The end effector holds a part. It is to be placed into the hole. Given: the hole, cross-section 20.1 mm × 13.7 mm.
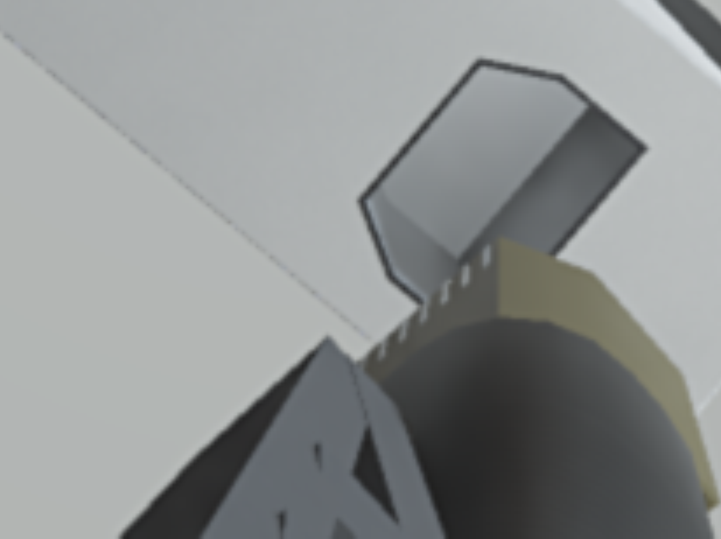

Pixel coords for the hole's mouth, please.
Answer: (489, 189)
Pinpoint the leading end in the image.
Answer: (489, 392)
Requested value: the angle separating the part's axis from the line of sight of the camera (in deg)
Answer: 22
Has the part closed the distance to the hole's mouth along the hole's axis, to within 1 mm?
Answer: No
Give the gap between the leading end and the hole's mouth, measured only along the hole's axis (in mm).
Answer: 25.7
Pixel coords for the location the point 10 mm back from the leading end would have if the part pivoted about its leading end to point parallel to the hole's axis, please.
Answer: (507, 479)
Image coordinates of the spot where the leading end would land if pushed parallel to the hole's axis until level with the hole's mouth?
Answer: (457, 234)
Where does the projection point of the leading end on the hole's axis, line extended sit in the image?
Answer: (531, 334)
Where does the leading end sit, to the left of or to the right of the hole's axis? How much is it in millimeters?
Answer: 3.3 mm left
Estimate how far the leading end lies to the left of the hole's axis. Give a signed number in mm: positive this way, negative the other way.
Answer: +3.3
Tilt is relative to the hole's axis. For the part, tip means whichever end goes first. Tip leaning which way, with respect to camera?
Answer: Away from the camera.
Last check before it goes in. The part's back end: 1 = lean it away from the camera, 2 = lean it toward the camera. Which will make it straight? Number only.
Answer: 1
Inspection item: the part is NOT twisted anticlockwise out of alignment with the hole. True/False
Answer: True
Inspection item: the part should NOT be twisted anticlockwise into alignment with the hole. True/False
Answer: False
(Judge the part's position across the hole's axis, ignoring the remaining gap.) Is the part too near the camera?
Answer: No
